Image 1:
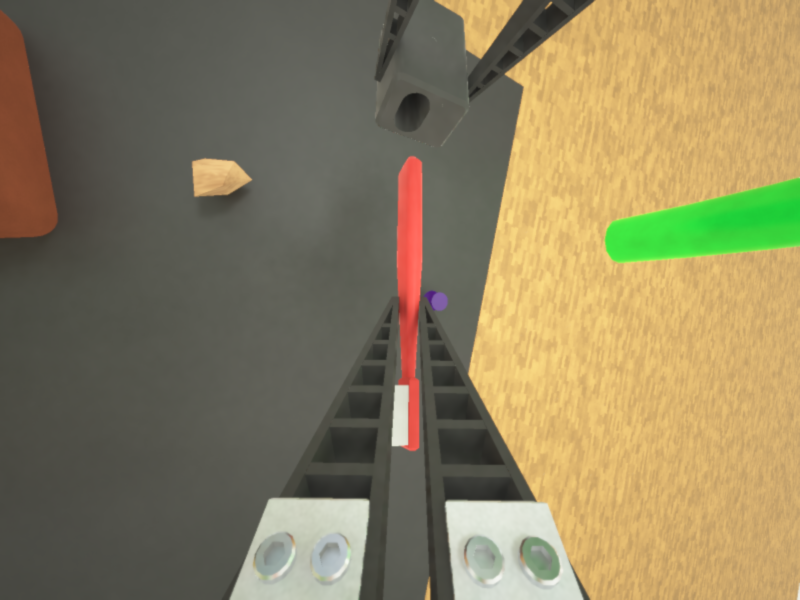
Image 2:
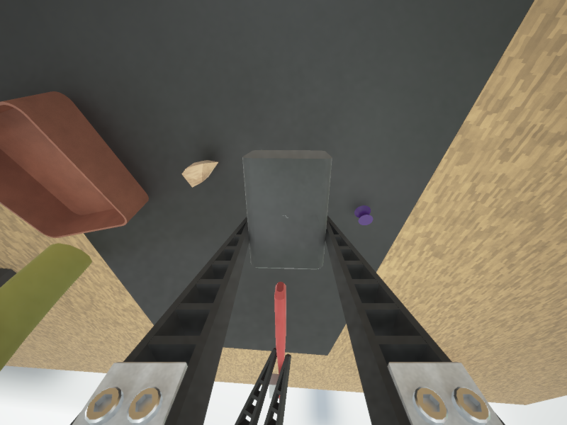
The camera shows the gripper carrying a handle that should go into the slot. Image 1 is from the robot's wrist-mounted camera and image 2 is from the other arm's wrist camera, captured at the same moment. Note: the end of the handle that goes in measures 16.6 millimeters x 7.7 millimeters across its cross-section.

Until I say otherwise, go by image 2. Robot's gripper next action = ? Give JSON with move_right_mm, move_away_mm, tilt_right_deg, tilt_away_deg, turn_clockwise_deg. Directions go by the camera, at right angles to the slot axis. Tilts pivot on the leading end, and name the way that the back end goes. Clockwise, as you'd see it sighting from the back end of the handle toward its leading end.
{"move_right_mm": -0.5, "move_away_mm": -2.3, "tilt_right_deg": 0, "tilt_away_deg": 0, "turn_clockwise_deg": 0}
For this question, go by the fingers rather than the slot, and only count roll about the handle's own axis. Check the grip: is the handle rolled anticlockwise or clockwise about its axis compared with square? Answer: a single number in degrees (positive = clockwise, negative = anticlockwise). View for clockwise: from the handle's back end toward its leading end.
25
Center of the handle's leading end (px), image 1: (410, 163)
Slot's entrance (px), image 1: (411, 113)
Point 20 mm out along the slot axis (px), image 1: (411, 145)
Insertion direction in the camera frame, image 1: [0.01, -0.96, 0.27]
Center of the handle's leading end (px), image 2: (280, 286)
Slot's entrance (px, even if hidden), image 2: (279, 254)
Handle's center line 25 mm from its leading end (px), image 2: (280, 312)
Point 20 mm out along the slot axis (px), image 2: (279, 278)
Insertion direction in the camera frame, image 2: [0.00, -0.92, -0.39]
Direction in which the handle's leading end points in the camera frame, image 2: [0.00, -0.92, -0.39]
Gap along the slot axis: 28.7 mm
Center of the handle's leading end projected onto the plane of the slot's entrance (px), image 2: (279, 252)
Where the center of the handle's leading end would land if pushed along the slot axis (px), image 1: (410, 117)
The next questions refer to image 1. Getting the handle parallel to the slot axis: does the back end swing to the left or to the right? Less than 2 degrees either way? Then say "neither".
neither
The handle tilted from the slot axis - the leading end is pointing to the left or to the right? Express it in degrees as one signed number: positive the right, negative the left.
0
